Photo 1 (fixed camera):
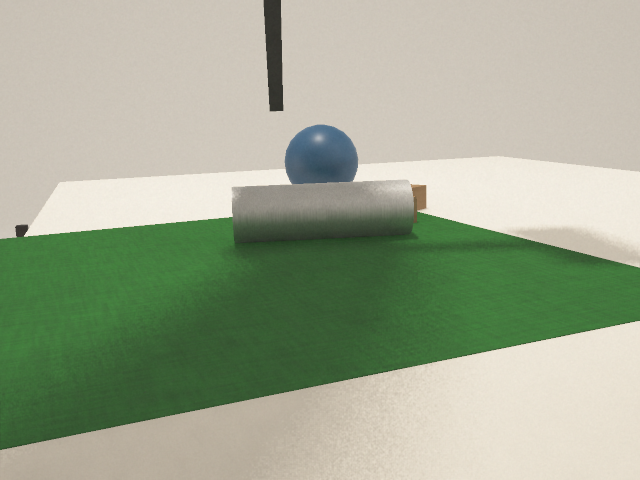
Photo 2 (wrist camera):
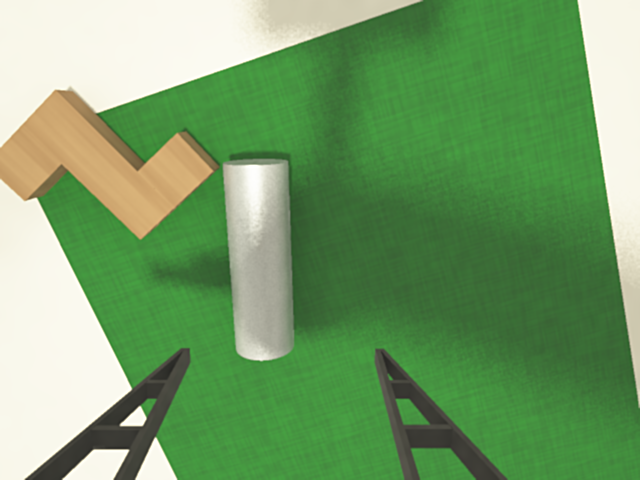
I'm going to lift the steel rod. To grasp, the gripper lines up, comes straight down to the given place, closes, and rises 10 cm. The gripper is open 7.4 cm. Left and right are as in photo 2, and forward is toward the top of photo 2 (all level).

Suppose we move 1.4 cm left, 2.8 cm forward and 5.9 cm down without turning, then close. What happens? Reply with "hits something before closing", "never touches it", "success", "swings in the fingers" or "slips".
success
